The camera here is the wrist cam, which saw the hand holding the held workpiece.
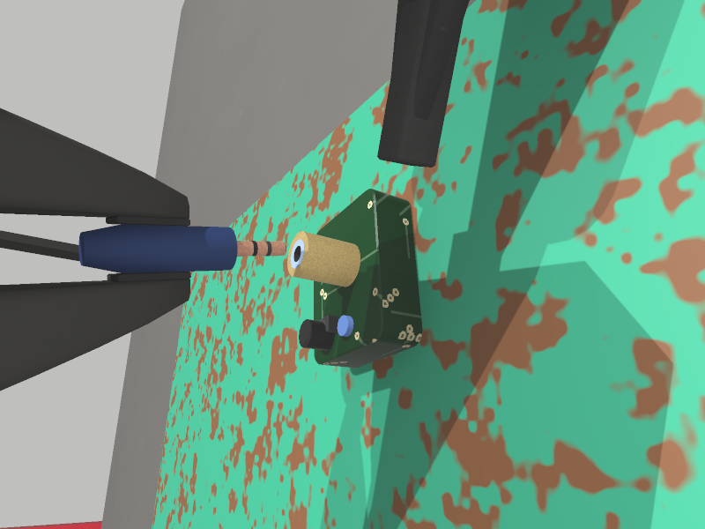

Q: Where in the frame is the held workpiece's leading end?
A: [284, 248]
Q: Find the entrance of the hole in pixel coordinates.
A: [297, 253]
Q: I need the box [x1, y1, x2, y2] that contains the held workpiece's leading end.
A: [281, 243, 286, 253]
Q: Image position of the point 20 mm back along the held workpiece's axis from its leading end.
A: [201, 248]
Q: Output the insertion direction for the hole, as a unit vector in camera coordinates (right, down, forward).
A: [0.84, 0.19, 0.50]
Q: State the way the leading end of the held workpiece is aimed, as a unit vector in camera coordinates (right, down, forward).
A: [0.80, -0.02, 0.61]
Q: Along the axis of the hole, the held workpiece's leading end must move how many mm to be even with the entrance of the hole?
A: 5.0 mm
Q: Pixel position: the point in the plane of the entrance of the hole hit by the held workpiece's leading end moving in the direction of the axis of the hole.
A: [302, 252]
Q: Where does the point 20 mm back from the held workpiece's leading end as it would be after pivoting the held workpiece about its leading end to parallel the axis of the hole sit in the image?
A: [200, 229]
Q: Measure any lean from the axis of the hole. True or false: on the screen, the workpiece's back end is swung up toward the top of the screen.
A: False
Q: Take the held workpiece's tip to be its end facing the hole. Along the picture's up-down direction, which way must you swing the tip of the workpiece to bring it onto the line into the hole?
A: Downward
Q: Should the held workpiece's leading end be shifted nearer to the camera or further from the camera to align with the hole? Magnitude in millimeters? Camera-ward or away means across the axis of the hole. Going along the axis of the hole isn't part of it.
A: further, 3.0 mm
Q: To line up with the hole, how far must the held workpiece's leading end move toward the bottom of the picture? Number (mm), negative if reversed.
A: 0.6
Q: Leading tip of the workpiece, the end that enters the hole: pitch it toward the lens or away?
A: Toward the lens
